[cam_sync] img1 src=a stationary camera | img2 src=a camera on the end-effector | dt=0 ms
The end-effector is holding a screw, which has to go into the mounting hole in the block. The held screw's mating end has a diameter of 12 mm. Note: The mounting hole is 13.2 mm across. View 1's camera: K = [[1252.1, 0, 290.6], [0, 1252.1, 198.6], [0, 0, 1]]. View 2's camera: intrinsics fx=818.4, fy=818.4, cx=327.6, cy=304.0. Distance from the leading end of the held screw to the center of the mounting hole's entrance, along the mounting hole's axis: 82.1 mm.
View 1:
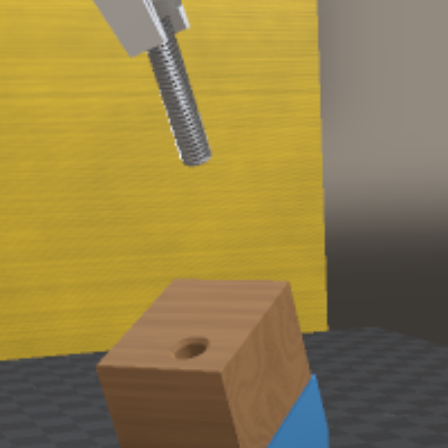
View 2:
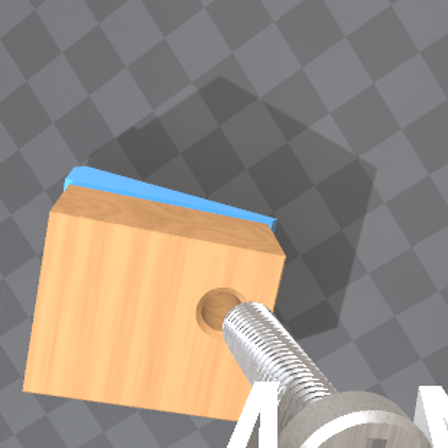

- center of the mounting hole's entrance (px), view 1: [189, 347]
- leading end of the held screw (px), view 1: [197, 158]
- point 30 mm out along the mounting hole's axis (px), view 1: [171, 284]
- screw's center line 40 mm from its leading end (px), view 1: [167, 65]
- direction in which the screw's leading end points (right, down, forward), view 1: [0.23, 0.83, 0.51]
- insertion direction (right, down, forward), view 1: [0.20, 0.89, 0.40]
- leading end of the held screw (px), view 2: [248, 326]
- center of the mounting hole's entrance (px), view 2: [223, 313]
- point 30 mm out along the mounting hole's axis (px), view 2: [229, 346]
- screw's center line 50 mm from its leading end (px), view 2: [319, 427]
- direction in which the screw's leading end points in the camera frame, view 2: [-0.31, -0.30, 0.90]
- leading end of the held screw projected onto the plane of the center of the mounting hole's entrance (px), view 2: [223, 240]
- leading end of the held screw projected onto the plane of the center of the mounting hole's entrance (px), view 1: [244, 343]
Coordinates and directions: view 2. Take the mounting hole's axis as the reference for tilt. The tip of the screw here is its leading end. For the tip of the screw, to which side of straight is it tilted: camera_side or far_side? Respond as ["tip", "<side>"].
["tip", "camera_side"]
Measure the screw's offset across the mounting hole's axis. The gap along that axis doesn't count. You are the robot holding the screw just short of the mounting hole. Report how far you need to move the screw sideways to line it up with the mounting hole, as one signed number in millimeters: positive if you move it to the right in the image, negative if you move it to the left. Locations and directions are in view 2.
-5.5 mm
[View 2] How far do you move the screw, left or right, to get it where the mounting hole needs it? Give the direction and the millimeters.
5.5 mm left
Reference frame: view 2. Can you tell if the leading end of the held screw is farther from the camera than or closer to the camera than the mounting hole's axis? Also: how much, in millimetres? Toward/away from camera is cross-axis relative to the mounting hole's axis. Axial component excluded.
closer, 22.9 mm
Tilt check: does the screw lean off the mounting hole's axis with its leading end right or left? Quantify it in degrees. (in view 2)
left, 7 degrees
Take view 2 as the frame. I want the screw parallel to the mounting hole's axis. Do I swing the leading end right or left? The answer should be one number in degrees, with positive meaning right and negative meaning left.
+7
